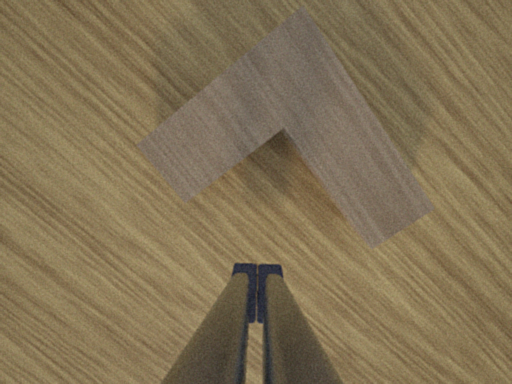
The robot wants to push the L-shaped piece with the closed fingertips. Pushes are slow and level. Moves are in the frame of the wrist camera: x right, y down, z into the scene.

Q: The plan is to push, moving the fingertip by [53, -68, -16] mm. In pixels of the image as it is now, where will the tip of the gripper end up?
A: [396, 110]

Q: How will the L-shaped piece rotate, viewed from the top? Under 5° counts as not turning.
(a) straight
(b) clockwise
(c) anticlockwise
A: c
